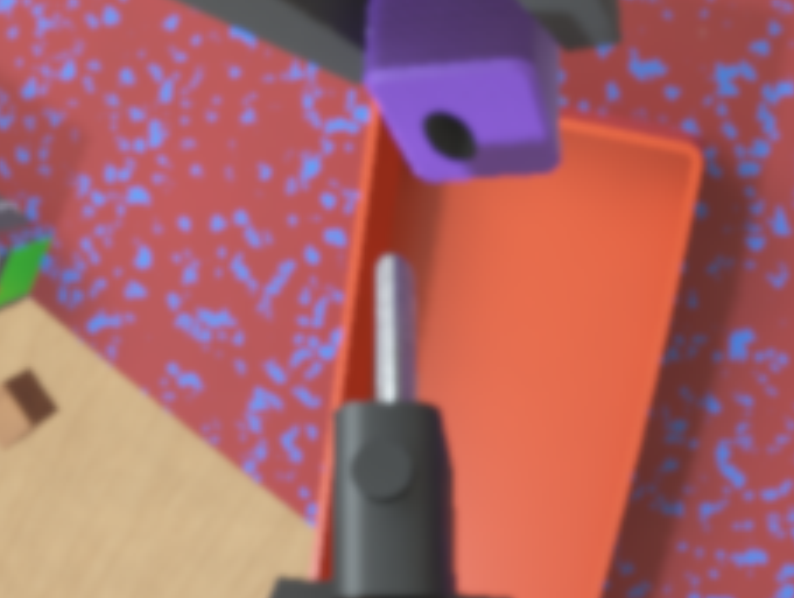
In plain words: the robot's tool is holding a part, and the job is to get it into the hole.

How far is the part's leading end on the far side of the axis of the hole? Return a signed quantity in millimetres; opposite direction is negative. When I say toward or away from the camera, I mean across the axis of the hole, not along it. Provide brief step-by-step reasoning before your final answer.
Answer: Tip at [396, 275], hole at [450, 137]
Gap along the axis ≈ 14.0 mm
Pushed straight in, it lands at [402, 166]
Its miss has a component of 30.7 px away from the camera
Scale that way ≈ 3.79 px/mm
Offset = 30.7 / 3.79 = 8.1 mm
=> 8.1
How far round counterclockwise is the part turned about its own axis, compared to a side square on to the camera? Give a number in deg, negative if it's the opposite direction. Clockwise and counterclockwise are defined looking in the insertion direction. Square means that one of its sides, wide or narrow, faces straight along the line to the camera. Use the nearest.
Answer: 6
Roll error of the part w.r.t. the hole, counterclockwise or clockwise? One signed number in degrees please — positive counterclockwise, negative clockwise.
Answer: -9
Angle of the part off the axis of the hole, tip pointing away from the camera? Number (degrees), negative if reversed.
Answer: 6
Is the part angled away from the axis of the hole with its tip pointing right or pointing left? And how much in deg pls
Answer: Left, 4 degrees
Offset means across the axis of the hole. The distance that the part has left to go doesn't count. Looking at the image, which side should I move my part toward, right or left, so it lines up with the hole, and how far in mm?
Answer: Right, 5.4 mm
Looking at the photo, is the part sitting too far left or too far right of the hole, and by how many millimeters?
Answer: Too far left, 5.4 mm
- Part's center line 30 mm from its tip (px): [400, 532]
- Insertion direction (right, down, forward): [0.06, -0.95, 0.32]
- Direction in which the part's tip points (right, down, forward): [0.00, -0.91, 0.41]
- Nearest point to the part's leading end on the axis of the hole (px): [445, 252]
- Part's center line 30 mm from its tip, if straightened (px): [380, 536]
